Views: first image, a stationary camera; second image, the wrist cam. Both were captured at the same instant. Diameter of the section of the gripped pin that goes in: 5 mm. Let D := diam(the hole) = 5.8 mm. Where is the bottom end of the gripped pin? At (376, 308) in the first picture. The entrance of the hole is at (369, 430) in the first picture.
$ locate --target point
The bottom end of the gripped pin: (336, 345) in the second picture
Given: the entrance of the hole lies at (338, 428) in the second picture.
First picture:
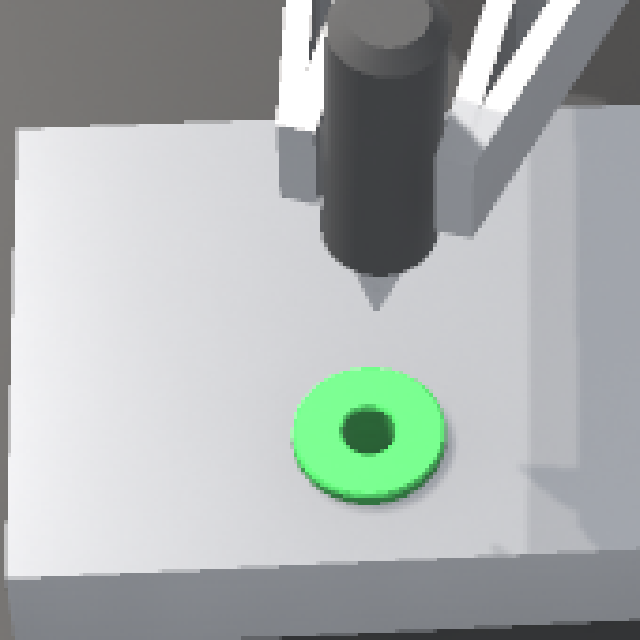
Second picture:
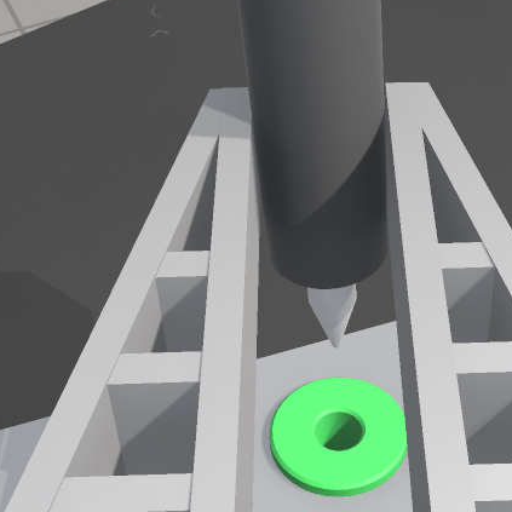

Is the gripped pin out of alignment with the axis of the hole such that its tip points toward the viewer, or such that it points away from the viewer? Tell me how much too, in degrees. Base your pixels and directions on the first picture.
Away, 1 degree
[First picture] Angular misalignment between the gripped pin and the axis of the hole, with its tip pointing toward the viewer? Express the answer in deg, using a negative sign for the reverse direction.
-1
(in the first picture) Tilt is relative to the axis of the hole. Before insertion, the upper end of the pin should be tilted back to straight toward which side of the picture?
Left
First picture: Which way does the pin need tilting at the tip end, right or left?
Right
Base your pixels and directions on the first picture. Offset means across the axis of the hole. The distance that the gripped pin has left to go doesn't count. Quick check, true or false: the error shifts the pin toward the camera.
False
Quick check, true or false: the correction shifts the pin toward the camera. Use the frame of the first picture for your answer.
True
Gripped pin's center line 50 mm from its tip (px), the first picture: (388, 21)
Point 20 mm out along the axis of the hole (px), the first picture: (367, 327)
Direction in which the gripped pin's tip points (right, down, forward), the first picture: [-0.06, 0.65, 0.76]
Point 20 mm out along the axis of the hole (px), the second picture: (335, 315)
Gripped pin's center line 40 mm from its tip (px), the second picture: (312, 39)
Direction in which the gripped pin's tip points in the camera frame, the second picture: [0.06, 0.76, 0.64]
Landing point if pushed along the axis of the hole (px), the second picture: (338, 451)
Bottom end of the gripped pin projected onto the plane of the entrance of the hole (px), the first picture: (378, 404)
